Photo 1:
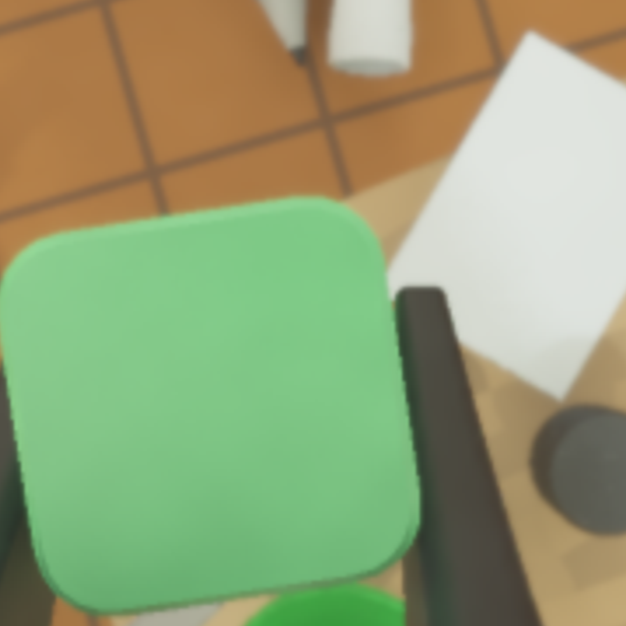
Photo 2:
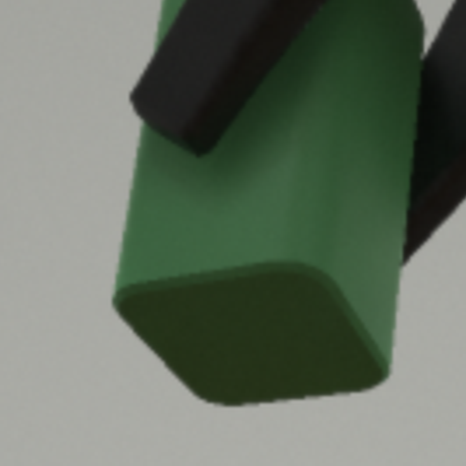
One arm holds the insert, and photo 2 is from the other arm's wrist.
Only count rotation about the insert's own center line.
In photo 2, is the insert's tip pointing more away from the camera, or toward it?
toward

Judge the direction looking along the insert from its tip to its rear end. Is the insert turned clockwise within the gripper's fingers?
yes

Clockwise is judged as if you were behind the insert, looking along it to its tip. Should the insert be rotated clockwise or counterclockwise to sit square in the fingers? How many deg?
clockwise, 9°
